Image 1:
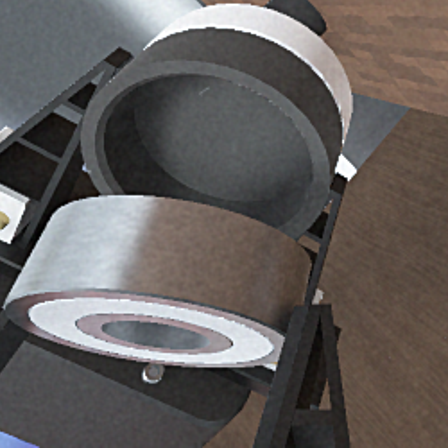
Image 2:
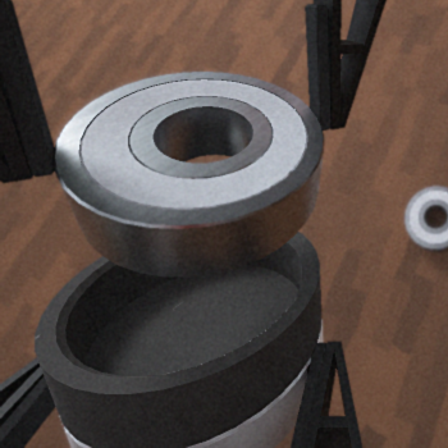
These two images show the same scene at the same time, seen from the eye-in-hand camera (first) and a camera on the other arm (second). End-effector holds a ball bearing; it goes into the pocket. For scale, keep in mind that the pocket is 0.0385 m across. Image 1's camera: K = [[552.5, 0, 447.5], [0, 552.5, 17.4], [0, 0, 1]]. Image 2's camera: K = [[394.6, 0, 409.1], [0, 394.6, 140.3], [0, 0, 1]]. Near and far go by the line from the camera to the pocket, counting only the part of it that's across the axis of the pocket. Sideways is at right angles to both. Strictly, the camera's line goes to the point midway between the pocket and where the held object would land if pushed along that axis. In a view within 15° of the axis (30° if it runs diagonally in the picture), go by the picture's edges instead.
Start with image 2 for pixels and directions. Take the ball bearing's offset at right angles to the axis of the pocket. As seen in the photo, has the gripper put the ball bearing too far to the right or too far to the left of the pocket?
It has put it too far to the right.
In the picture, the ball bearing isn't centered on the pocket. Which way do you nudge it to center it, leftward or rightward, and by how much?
Leftward, 4.8 mm
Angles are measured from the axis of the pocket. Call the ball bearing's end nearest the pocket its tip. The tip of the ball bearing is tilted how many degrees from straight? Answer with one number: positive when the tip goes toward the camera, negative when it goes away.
-21°
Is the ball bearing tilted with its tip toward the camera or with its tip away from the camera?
It's tilted 21° with its tip away from the camera.
